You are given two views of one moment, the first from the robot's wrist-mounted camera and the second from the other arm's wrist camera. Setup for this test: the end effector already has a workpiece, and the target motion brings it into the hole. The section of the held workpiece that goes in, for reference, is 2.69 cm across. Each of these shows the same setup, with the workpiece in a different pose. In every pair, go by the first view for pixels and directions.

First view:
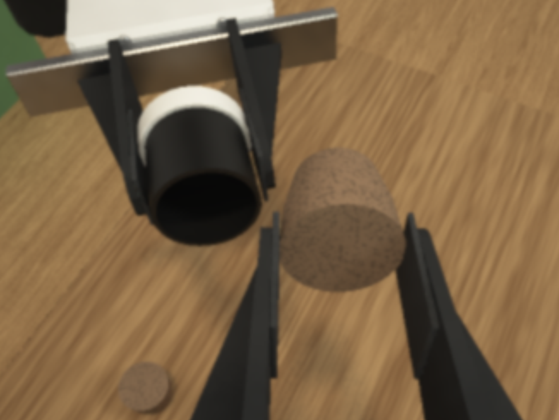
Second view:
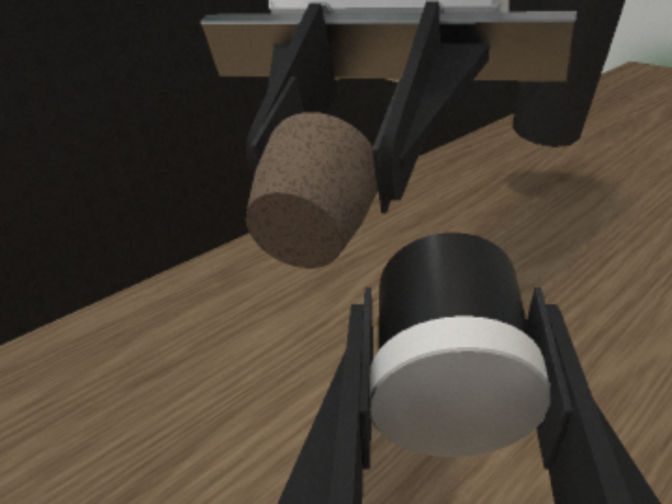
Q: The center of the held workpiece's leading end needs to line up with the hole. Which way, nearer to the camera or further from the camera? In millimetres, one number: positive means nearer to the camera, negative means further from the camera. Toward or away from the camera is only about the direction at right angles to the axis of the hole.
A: -6
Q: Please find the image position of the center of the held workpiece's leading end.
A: (335, 183)
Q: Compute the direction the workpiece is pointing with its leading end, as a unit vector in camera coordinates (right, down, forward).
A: [-0.01, -0.74, 0.67]

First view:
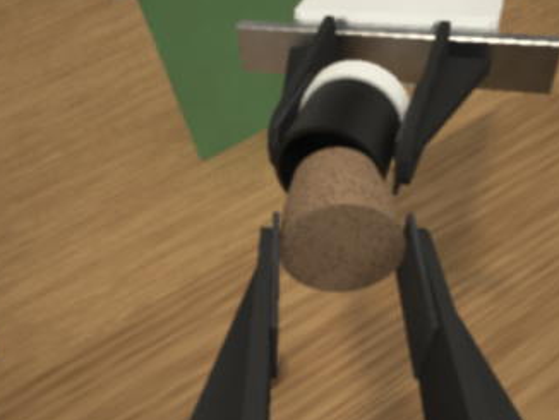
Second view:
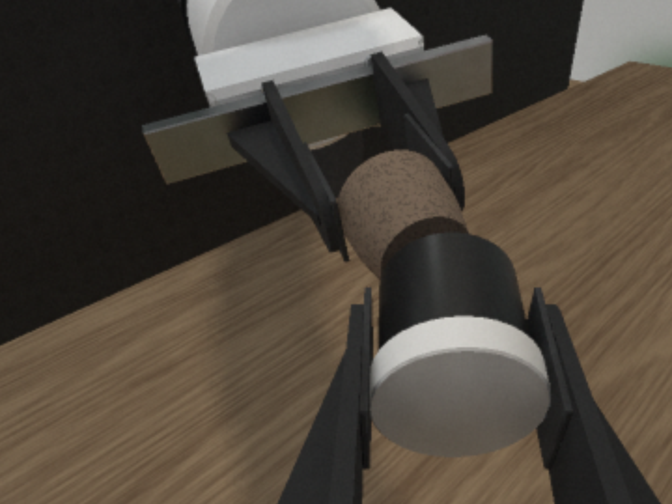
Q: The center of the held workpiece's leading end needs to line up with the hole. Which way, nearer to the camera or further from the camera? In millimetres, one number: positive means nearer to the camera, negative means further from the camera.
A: -4
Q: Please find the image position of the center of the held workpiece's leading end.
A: (335, 183)
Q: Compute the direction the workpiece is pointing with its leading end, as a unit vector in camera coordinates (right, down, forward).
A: [-0.01, -0.74, 0.67]

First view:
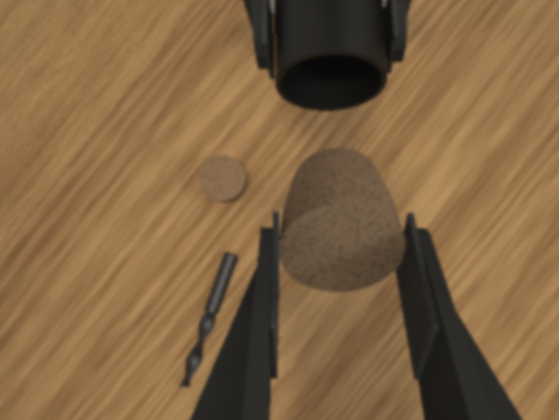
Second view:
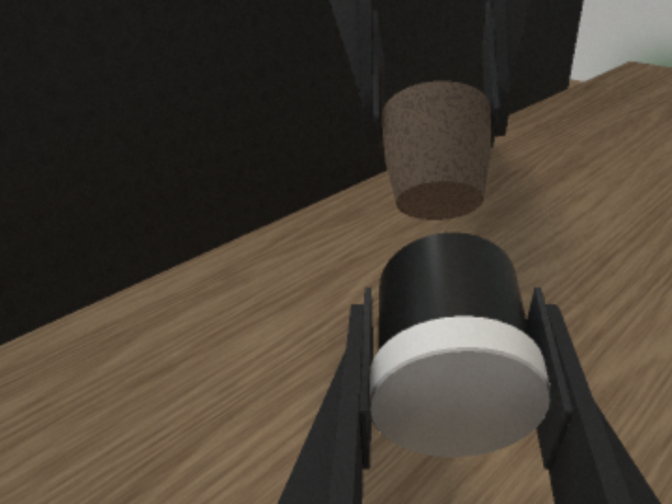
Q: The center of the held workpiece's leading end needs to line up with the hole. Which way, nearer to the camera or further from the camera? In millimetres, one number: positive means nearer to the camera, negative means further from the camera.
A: -3
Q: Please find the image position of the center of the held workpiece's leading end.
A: (335, 183)
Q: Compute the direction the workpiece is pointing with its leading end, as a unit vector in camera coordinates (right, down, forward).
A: [-0.01, -0.74, 0.67]
